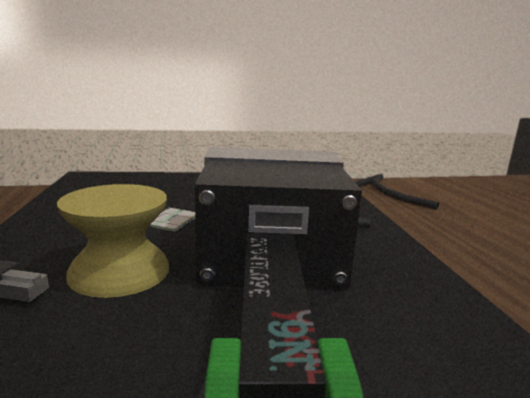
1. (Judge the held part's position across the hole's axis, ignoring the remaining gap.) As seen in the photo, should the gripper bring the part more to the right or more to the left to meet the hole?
It should bring it more to the right.
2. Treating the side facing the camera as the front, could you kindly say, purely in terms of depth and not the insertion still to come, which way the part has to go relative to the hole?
Toward the front
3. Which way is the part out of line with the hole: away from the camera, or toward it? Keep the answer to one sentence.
It is out of line away from the camera.
